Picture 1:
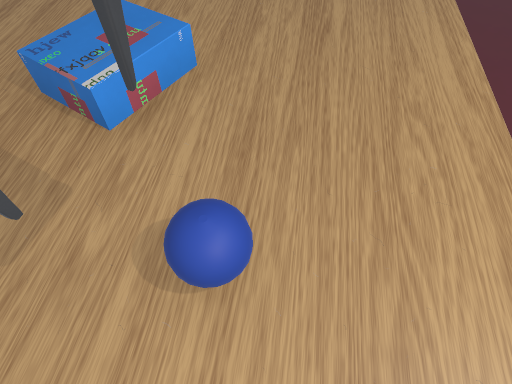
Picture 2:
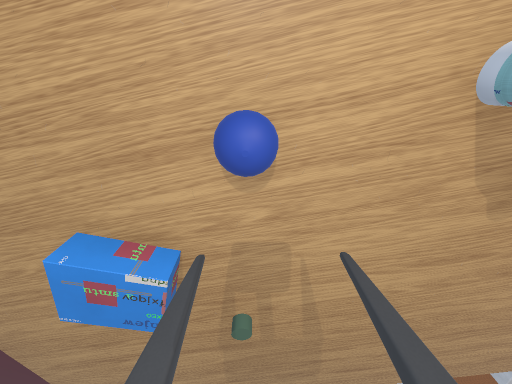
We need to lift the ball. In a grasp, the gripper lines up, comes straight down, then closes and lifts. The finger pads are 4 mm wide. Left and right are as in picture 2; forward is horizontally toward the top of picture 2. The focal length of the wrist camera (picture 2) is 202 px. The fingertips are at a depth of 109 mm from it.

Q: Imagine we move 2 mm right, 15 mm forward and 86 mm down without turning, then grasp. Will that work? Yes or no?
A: No
